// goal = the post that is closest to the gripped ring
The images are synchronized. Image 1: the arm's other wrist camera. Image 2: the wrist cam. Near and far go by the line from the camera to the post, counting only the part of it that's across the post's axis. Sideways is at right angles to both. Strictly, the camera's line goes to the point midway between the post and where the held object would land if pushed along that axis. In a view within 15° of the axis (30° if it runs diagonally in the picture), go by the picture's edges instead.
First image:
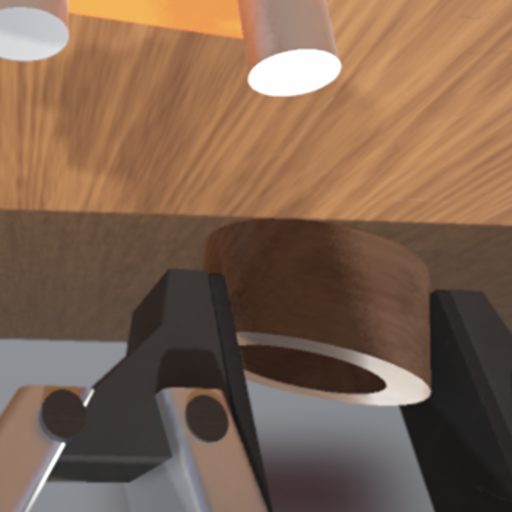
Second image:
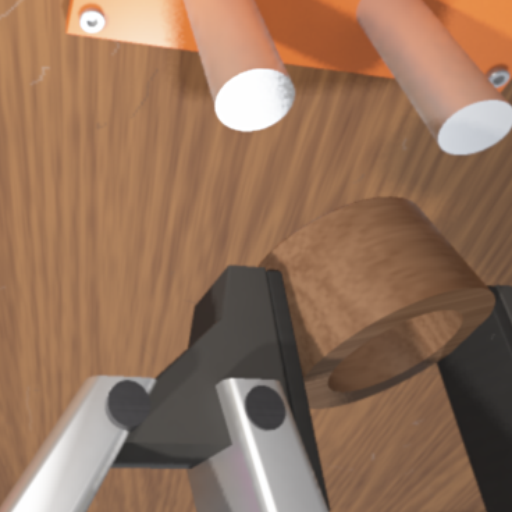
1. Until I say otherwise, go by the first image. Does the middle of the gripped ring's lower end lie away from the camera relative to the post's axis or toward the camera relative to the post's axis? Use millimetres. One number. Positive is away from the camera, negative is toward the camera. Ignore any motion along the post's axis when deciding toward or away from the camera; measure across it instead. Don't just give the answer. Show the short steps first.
The first image: leading end at [309, 261], post at [293, 74]
The second image: leading end at [332, 261], post at [255, 100]
Let g be the gap along the axis, d the offset away from the first image's camera, and s the offset to the right in the first image
s ≈ -2.4 mm
In the first image it looks 26.5 mm out along the axis: 0.87 g + 0.49 d + 0.01 s = 26.5
In the second image it looks 26.4 mm out along the axis: 0.68 g - 0.73 d - 0.01 s = 26.4
Solving: g = 33.3 mm, d = -5.1 mm
Answer: -5.1

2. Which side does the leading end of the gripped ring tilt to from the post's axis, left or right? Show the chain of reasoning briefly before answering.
Leading end at [309, 261]
10 mm back along its center line: [304, 331]
If it were straight, that would be at [322, 335]
The difference has a component of 16.8 px left
At about 7.96 px/mm, that's 16.8 / 7.96 = 2.1 mm
Its tail end leans asin(2.1 / 10) = 12° that way, so its leading end points right
Answer: Right

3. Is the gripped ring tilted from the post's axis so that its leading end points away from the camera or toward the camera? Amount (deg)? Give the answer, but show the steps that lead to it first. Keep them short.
If it were straight, the gripped ring would be seen about 75° from end-on
It's seen about 68° from end-on
Its tail end leans 75 - 68 = 7° toward the camera, so its leading end points away from the camera
Answer: Away, 7 degrees
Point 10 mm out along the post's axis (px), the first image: [303, 126]
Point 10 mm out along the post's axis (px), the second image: [269, 137]
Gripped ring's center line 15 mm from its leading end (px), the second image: [394, 352]
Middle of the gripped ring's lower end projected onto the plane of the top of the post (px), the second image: [273, 114]
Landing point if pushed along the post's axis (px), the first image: [276, 62]

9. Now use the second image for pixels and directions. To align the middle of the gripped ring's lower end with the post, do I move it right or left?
Left
